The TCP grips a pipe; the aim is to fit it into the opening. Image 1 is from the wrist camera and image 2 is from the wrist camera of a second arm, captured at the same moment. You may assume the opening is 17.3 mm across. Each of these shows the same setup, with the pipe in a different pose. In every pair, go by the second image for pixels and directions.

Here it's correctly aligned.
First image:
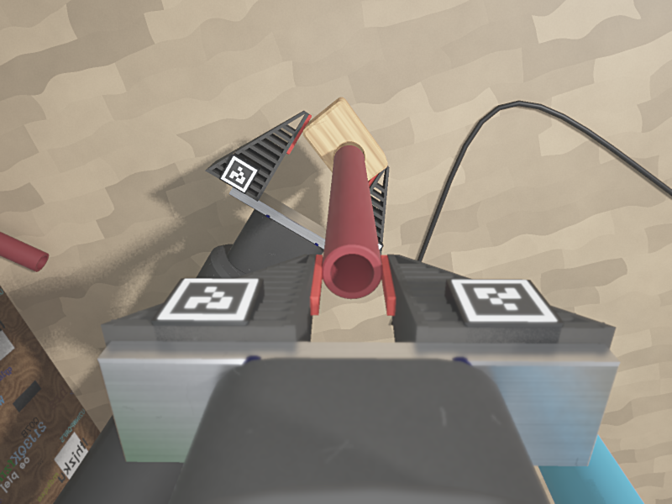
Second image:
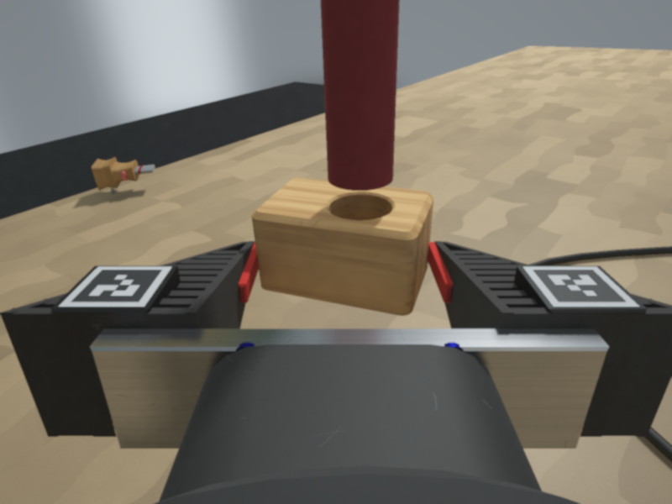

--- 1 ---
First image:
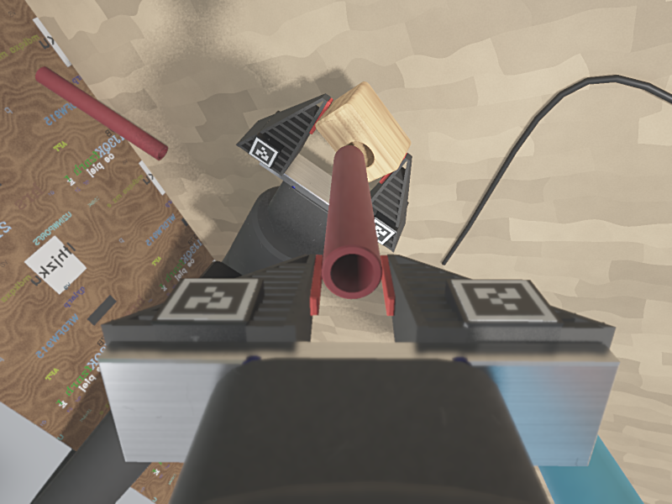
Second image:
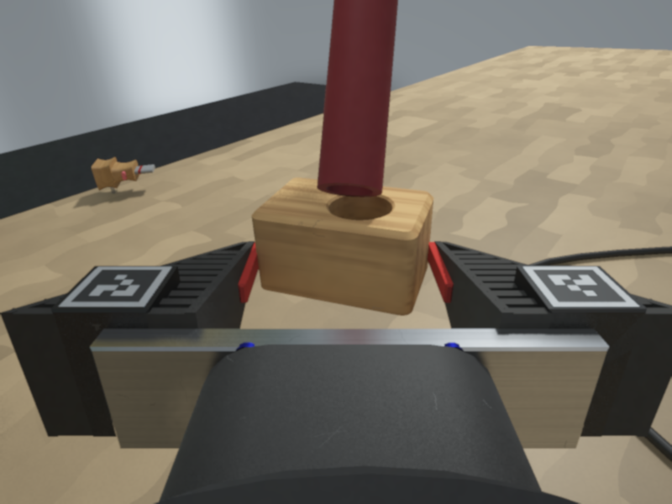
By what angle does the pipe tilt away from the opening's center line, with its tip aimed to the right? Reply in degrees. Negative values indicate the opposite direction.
-5
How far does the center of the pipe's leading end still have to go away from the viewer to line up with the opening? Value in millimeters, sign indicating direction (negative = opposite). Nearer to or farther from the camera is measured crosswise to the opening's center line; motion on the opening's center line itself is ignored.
+2.5
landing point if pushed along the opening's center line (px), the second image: (349, 209)
